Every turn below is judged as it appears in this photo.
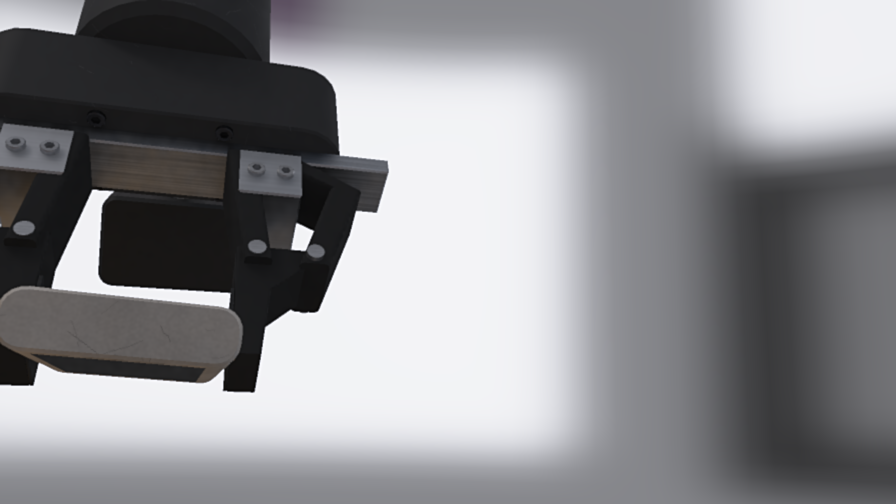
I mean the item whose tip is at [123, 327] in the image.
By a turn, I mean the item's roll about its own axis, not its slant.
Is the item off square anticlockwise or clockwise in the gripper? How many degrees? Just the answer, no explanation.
2.6° clockwise
